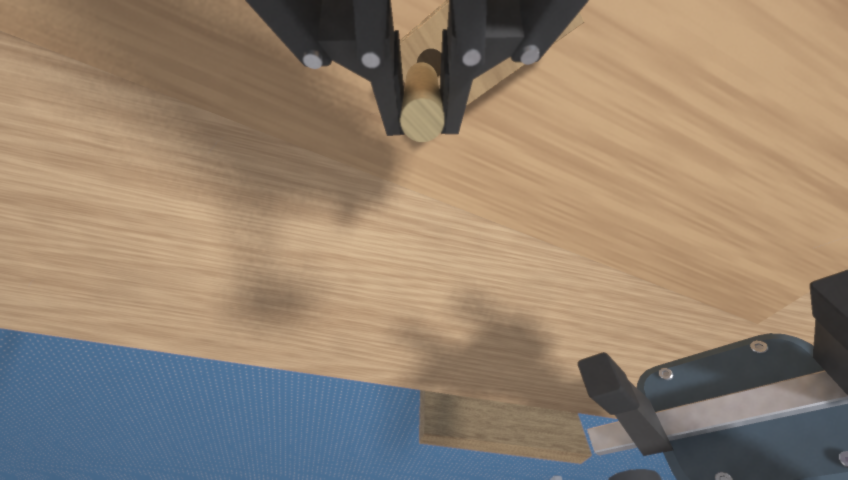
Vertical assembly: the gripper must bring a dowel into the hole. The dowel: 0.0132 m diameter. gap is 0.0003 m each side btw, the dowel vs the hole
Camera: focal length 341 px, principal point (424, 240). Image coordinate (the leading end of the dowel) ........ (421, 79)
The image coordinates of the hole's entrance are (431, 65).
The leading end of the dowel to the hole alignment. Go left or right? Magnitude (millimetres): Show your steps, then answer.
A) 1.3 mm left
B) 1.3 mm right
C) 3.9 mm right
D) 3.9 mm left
Tip at (421, 79), hole at (431, 65)
Gap along the axis ≈ 23.7 mm
Pushed straight in, it lands at (422, 68)
Its miss has a component of 8.3 px left
Scale that way ≈ 2.12 px/mm
Offset = 8.3 / 2.12 = 3.9 mm
=> C
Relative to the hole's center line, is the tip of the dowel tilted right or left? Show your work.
Tip at (421, 79)
30 mm back along its center line: (422, 101)
If it were straight, that would be at (419, 99)
The difference has a component of 2.3 px right
At about 2.88 px/mm, that's 2.3 / 2.88 = 0.8 mm
Its tail end leans asin(0.8 / 30) = 2° that way, so its tip points left
=> Left
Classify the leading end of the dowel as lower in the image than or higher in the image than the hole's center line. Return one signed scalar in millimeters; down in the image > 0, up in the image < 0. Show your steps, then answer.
Tip at (421, 79), hole at (431, 65)
Gap along the axis ≈ 23.7 mm
Pushed straight in, it lands at (422, 68)
Its miss has a component of 3.4 px down in the image
Scale that way ≈ 2.34 px/mm
Offset = 3.4 / 2.34 = 1.5 mm
=> +1.5
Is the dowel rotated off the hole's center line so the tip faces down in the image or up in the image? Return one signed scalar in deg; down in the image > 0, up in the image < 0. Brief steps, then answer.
Tip at (421, 79)
30 mm back along its center line: (422, 101)
If it were straight, that would be at (419, 99)
The difference has a component of 1.8 px down in the image
At about 3.0 px/mm, that's 1.8 / 3.0 = 0.6 mm
Its tail end leans asin(0.6 / 30) = 1° that way, so its tip points up in the image
=> -1
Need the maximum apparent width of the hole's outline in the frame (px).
32 px
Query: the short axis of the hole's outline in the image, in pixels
29 px
